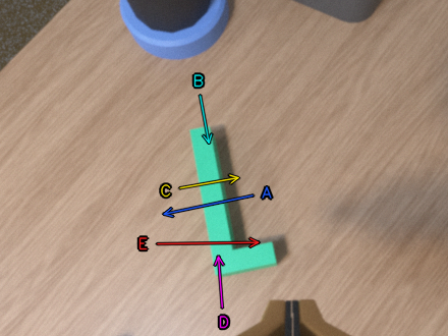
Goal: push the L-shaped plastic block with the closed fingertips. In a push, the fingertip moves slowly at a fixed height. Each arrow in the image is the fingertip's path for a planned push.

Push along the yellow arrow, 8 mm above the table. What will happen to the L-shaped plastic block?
It slides, and turns clockwise by about 40° (seen from above).
